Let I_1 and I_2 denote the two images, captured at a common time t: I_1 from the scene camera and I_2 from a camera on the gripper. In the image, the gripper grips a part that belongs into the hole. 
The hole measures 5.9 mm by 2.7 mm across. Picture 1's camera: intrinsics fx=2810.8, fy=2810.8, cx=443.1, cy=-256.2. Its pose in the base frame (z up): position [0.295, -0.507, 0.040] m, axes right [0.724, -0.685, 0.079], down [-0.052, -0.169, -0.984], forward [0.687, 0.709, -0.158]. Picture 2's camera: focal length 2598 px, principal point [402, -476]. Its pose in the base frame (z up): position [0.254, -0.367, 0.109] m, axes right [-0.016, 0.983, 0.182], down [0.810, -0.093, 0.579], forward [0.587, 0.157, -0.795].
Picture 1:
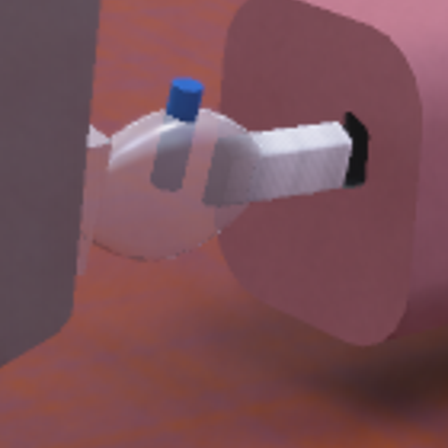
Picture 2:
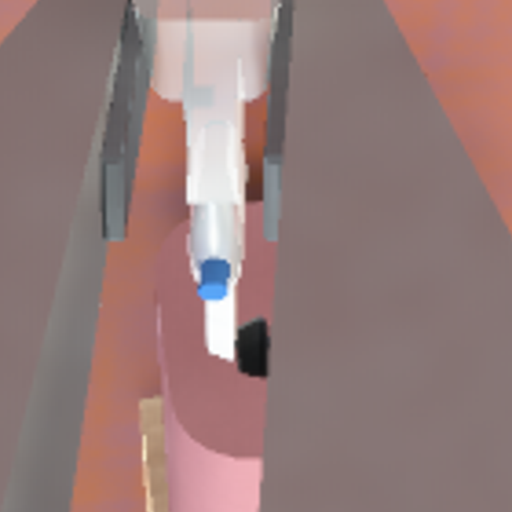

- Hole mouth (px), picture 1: [354, 153]
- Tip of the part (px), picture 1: [339, 159]
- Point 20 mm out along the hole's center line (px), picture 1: [151, 194]
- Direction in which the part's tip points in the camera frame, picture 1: [0.72, -0.01, 0.69]
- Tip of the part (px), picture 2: [222, 332]
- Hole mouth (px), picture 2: [253, 348]
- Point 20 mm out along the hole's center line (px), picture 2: [248, 192]
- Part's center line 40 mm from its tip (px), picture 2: [211, 11]
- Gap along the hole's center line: 4.0 mm
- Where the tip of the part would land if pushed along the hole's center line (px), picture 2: [223, 362]
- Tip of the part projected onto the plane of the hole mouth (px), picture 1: [378, 151]

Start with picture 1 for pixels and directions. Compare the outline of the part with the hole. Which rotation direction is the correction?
Counterclockwise

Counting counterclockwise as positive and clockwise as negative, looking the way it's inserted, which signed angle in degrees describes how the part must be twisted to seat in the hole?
10°

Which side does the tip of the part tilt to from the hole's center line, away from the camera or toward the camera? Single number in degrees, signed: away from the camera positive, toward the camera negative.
1

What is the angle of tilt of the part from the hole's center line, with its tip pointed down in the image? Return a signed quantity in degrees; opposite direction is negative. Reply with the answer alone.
2

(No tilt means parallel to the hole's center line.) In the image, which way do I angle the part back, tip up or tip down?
Tip up

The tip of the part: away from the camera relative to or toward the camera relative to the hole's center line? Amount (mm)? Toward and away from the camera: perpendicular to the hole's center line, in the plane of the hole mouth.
Toward, 2.8 mm

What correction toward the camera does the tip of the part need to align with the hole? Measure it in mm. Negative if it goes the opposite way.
-2.8
